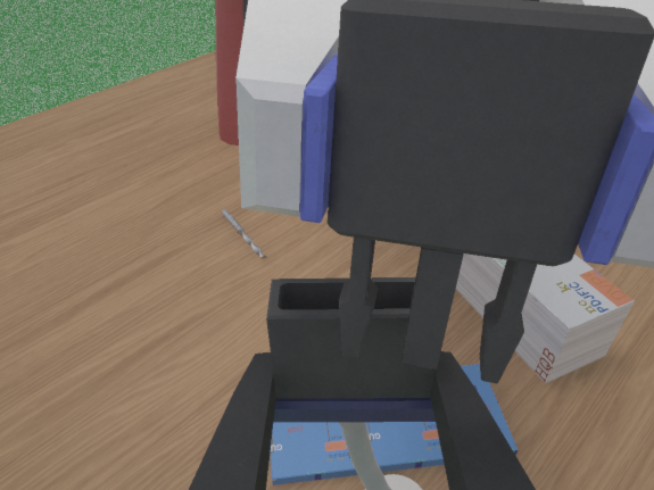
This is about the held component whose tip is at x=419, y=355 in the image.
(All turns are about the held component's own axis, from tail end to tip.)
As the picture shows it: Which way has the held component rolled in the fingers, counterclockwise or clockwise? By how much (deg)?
0°
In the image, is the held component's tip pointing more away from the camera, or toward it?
away
